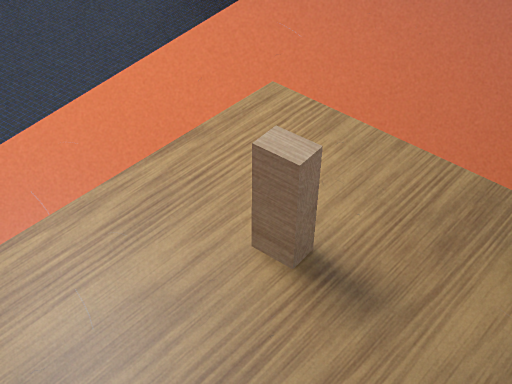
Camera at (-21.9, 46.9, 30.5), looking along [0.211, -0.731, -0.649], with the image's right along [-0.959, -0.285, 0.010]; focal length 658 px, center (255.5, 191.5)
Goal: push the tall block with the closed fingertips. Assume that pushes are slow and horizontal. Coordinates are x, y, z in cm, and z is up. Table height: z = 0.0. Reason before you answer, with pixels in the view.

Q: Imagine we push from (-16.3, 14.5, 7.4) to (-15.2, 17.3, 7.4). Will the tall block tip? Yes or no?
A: Center of mass: (284, 199)
Path: (316, 133) to (286, 157)
The push is 7.4 cm up, and the edge of the base is 1.1 cm past the center of mass.
Tipping takes table friction over about 0.1, and most tables have more.
Answer: Yes
